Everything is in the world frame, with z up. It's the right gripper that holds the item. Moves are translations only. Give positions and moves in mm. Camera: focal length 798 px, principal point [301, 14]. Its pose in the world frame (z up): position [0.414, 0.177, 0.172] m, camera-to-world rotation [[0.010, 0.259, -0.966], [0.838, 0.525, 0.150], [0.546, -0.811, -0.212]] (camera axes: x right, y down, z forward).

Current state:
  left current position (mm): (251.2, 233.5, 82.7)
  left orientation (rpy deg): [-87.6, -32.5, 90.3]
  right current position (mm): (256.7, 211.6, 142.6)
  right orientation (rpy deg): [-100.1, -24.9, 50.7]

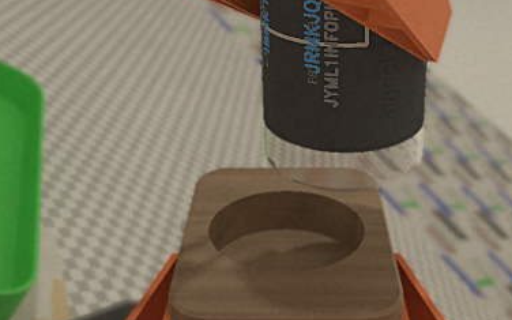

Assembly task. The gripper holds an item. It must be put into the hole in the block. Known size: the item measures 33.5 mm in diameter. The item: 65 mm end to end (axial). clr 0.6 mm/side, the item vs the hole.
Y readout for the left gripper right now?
233.5 mm
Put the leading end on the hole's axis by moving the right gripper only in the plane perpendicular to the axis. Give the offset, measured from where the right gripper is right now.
(-3.6, -10.0, -6.4)
